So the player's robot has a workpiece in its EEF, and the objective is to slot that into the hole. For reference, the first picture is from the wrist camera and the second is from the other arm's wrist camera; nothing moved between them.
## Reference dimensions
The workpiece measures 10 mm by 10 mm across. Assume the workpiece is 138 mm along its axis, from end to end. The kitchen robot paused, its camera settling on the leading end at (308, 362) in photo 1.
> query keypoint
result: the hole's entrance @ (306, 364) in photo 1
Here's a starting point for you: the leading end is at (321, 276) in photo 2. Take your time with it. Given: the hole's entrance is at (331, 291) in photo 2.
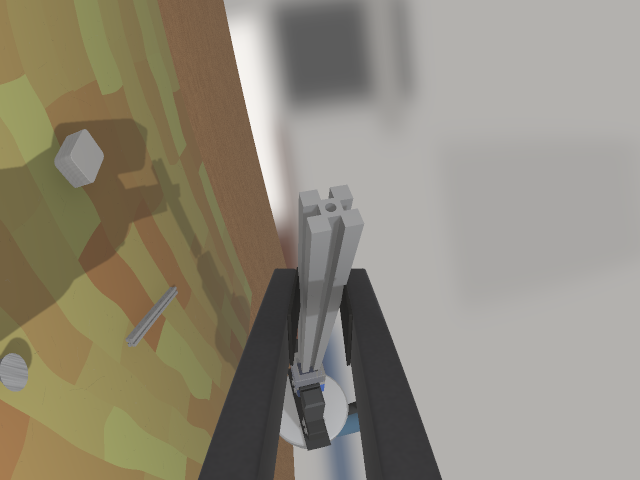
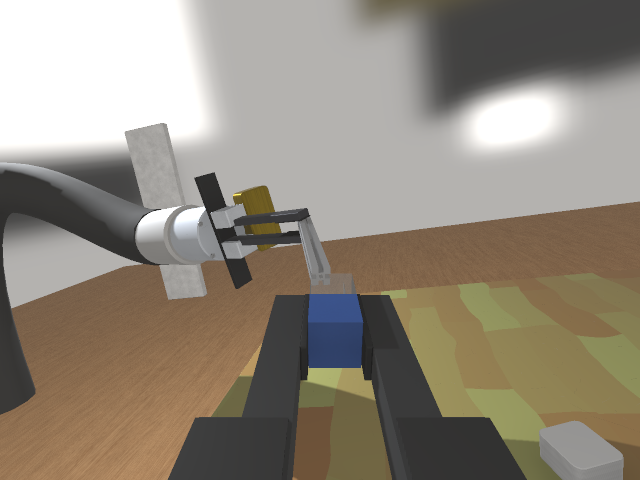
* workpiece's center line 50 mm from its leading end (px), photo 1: (312, 339)
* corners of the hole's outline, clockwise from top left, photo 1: (295, 358), (313, 354), (318, 370), (299, 375)
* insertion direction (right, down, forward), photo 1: [-0.02, 0.65, 0.76]
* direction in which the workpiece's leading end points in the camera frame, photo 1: [-0.06, 0.55, 0.83]
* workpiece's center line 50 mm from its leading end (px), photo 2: (311, 245)
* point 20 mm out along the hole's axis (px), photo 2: (330, 274)
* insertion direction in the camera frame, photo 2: [0.00, 0.31, -0.95]
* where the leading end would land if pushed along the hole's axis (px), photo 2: (321, 290)
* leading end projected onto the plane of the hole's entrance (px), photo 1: (309, 371)
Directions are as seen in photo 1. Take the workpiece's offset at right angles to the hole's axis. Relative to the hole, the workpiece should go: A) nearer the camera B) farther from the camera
B
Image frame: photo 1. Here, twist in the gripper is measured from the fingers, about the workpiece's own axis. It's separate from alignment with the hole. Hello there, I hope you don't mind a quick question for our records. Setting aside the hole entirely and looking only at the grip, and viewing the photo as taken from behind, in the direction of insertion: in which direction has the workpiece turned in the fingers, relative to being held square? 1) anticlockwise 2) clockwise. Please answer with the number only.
1
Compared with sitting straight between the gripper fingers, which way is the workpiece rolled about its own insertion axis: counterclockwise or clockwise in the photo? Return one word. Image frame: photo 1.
counterclockwise
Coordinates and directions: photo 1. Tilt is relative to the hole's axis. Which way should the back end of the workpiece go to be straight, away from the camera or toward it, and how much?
Away from the camera, 7 degrees.
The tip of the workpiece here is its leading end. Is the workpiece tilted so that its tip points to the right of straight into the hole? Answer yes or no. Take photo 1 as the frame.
no
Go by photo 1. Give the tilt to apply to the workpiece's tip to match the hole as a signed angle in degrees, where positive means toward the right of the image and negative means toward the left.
+2°
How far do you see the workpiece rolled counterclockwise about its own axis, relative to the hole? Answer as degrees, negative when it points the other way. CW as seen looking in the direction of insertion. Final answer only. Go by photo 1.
1
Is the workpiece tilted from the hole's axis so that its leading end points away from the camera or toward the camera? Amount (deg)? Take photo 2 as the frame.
away, 1°
